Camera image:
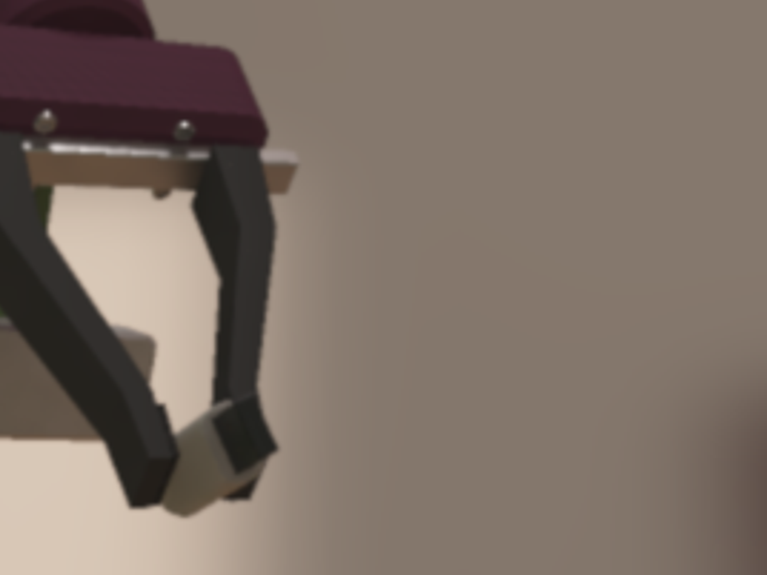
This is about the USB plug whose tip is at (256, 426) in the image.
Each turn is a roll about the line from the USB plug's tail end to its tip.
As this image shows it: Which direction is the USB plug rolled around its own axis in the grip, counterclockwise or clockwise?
Counterclockwise

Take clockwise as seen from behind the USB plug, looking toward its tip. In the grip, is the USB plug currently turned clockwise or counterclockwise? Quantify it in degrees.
Clockwise, 22 degrees

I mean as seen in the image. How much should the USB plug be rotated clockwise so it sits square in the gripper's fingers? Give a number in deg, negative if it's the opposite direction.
22

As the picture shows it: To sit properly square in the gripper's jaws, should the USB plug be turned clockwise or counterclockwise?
Clockwise
